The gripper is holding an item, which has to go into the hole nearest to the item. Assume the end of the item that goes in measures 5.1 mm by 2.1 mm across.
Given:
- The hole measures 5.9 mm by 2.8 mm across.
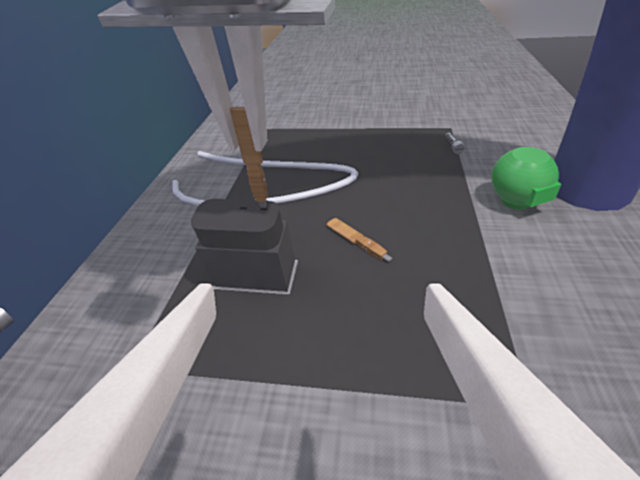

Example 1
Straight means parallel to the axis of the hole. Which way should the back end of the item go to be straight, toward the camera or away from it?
Toward the camera, by 2°.
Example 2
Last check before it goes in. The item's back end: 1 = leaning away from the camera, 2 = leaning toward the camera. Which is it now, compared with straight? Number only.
1
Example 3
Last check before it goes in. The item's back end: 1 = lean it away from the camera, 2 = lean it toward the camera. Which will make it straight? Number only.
2
